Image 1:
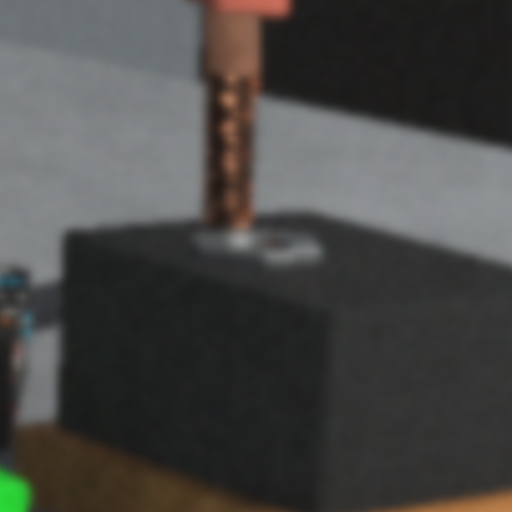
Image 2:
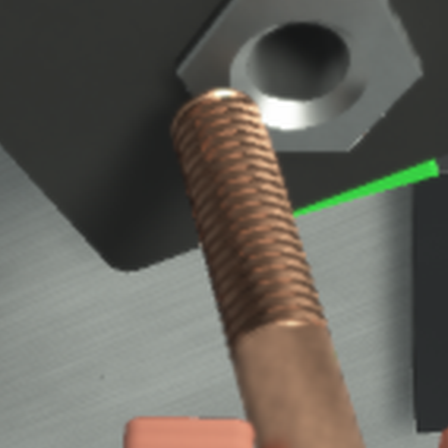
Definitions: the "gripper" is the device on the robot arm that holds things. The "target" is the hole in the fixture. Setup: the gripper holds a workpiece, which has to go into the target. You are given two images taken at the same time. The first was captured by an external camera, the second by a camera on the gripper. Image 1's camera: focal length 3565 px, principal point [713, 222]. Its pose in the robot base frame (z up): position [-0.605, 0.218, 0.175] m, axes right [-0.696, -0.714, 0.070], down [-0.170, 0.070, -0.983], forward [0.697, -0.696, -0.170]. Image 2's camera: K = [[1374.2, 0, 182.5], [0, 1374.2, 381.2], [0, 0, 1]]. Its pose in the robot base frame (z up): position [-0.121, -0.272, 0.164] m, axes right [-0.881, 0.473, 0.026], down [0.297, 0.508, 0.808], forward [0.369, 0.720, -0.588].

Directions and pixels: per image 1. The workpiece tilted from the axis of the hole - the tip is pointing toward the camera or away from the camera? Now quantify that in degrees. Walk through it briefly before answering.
If it were straight, the workpiece would be seen about 80° from end-on
It's seen about 70° from end-on
Its back end leans 80 - 70 = 10° toward the camera, so its tip points away from the camera
Answer: away, 10°

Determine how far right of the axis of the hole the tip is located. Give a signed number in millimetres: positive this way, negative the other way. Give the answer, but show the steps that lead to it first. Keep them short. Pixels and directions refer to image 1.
Tip at [227, 221], hole at [256, 241]
Gap along the axis ≈ 2.0 mm
Pushed straight in, it lands at [226, 232]
Its miss has a component of 30.4 px left
Scale that way ≈ 5.44 px/mm
Offset = 30.4 / 5.44 = 5.6 mm
Answer: -5.6

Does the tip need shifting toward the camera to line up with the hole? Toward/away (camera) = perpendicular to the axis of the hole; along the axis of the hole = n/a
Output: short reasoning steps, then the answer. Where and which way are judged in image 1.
Image 1: tip at [227, 221], hole at [256, 241]
Image 2: tip at [215, 121], hole at [299, 76]
Let g be the gap along the axis, d the offset away from image 1's camera, and s the offset to the right in image 1
s ≈ -5.6 mm
In image 1 it looks 3.4 mm out along the axis: 0.98 g + 0.18 d = 3.4
In image 2 it looks -9.4 mm across the axis (right is positive): -0.95 d + 0.31 s = -9.4
Solving: g = 2.0 mm, d = 8.1 mm
Answer: yes

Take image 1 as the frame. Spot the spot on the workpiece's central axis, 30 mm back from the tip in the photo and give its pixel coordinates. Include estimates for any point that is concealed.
[230, 68]

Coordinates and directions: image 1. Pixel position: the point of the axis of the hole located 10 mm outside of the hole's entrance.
[259, 188]

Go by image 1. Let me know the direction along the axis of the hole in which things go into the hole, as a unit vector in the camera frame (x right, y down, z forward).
[-0.07, 0.98, 0.17]

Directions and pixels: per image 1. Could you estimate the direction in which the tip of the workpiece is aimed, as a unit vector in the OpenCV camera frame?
[-0.07, 0.94, 0.34]

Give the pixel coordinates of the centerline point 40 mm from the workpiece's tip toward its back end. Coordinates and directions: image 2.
[306, 439]

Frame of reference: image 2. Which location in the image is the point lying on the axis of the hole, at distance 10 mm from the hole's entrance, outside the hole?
[307, 143]

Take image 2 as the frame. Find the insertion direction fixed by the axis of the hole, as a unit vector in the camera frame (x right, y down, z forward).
[-0.03, -0.81, 0.59]

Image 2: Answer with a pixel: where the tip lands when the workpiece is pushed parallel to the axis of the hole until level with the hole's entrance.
[214, 108]

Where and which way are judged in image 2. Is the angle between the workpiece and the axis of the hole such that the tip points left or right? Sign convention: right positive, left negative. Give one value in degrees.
-9

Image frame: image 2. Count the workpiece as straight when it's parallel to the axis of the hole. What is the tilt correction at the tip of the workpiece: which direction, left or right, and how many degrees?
Right, 9°
